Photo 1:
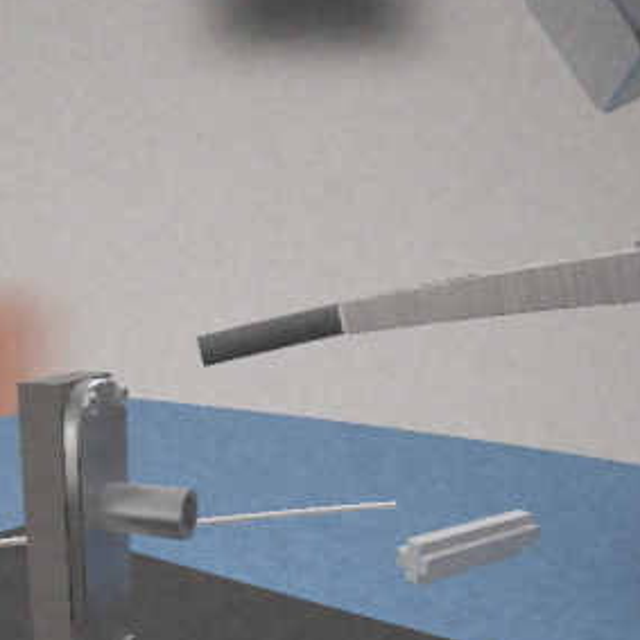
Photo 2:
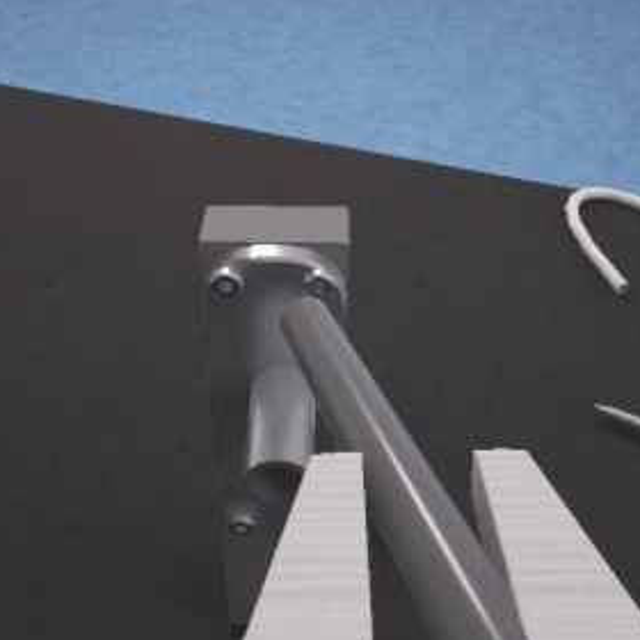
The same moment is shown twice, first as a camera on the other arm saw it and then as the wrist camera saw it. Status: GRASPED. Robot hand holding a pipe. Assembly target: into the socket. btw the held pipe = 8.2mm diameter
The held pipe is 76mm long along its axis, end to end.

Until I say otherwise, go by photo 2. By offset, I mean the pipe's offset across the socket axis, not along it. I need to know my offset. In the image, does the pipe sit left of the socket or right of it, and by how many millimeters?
Right of it, 3.3 mm
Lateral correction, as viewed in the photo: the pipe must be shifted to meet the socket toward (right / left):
Left
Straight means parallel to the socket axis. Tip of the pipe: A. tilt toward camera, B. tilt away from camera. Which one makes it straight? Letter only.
A
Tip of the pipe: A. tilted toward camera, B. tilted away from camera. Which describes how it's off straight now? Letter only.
B
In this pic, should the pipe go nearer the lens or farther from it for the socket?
Farther
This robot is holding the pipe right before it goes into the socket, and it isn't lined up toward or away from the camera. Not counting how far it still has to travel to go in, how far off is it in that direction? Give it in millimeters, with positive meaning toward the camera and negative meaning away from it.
+42.9 mm
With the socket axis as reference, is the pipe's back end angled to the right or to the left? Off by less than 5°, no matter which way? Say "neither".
right
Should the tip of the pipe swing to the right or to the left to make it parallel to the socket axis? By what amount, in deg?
right, 15°
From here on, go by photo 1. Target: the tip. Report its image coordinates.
(201, 351)
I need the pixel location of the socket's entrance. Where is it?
(189, 514)
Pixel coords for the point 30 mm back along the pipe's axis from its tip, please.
(313, 324)
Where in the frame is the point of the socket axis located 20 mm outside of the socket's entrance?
(262, 521)
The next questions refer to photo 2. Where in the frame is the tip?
(304, 320)
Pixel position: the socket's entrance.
(277, 484)
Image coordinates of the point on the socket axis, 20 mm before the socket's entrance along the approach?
(271, 588)
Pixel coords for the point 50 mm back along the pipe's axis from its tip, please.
(433, 548)
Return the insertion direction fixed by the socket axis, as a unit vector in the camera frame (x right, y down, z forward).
[0.00, -0.51, 0.86]
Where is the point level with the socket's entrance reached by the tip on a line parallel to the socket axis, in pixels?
(305, 313)
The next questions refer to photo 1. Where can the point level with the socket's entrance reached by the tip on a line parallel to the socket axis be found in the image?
(195, 351)
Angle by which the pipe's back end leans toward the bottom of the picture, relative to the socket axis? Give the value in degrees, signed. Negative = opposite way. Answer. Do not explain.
-17
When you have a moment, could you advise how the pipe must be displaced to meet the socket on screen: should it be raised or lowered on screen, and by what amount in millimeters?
Lowered, 42.9 mm
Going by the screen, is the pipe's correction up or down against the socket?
The correction is down on the screen.
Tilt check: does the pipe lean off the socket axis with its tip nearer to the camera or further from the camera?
nearer
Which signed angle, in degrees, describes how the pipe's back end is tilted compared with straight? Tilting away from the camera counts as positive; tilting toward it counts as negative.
+14°
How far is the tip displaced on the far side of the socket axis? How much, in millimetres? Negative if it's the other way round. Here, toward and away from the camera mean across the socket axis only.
-3.0
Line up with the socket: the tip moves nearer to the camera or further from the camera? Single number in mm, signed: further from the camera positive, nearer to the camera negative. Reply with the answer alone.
3.0
